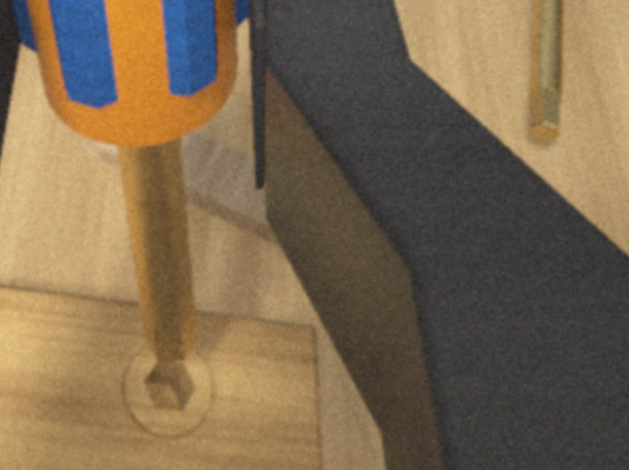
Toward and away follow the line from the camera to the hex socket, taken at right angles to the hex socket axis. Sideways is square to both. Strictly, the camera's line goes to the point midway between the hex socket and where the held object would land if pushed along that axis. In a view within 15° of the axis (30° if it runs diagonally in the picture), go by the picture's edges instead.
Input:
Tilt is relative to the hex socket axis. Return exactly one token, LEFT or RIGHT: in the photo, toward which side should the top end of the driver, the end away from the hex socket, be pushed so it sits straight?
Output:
RIGHT
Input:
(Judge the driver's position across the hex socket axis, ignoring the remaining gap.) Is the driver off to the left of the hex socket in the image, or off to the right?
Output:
It's off to the left.
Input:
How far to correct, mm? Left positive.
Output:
-3.0 mm
